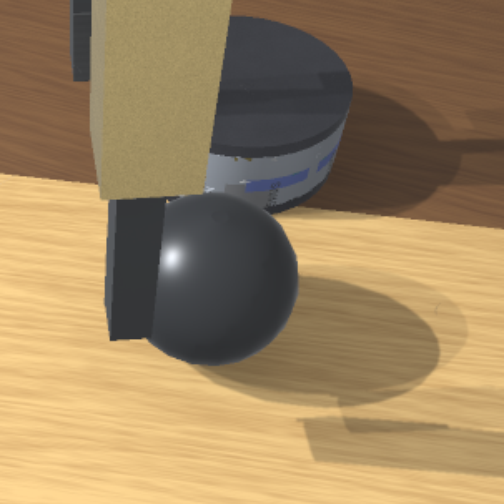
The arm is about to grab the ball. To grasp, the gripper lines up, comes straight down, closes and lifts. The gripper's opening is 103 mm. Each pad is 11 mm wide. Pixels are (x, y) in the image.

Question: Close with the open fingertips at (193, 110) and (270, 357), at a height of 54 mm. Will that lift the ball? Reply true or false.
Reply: false
